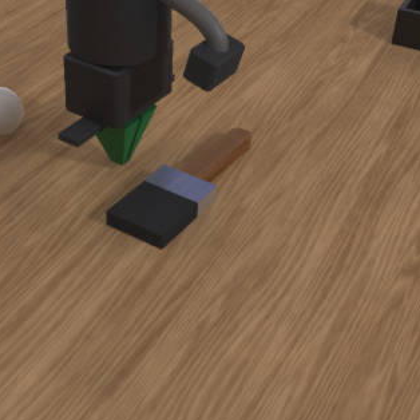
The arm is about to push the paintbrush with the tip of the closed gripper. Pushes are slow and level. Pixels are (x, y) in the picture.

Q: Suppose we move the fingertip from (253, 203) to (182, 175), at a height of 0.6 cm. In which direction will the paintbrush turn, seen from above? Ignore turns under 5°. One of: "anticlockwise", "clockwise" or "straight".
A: anticlockwise
